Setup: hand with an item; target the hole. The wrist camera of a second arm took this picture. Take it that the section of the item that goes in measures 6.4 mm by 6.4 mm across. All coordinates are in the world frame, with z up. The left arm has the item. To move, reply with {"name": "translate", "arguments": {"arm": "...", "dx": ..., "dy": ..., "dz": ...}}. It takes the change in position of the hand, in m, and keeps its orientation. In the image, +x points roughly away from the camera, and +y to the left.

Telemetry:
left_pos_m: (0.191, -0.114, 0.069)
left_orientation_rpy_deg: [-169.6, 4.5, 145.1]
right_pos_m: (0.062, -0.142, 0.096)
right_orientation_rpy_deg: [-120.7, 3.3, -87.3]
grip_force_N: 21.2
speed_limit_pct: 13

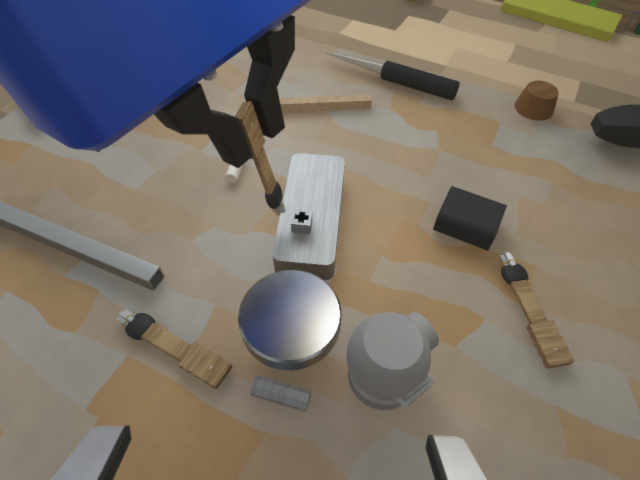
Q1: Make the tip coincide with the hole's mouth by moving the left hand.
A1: {"name": "translate", "arguments": {"arm": "left", "dx": -0.001, "dy": -0.012, "dz": -0.003}}
